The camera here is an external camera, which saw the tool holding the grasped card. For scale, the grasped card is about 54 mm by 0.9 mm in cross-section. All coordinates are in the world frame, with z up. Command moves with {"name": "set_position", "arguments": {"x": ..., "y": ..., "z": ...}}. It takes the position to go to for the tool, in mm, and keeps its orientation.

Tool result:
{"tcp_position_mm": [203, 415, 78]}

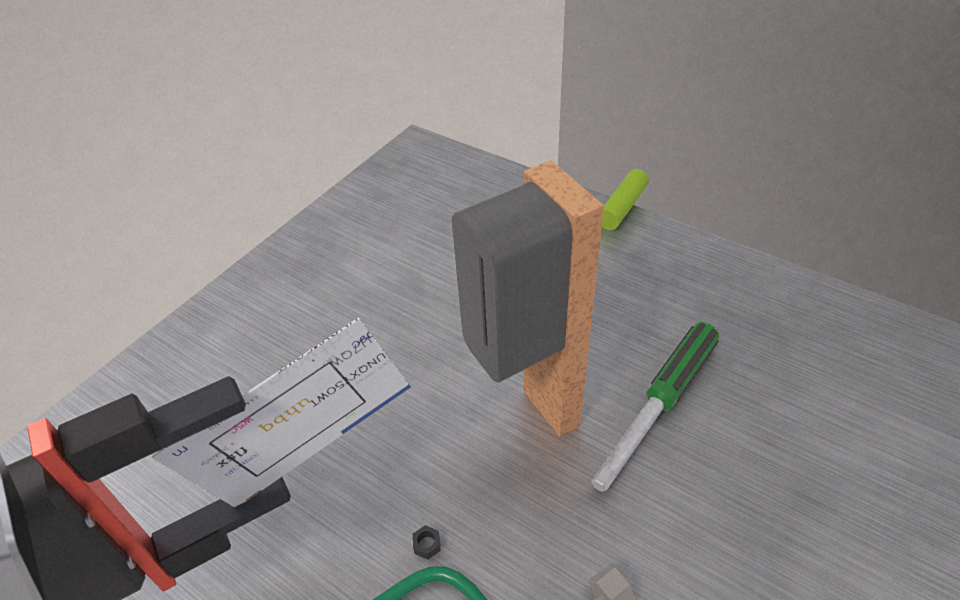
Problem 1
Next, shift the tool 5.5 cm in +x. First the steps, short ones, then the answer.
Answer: Now at [203, 415, 78]
Move by [55, 0, 0]
x: 203 + 55 = 258
y: 415 + 0 = 415
z: 78 + 0 = 78
So: {"name": "set_position", "arguments": {"x": 258, "y": 415, "z": 78}}
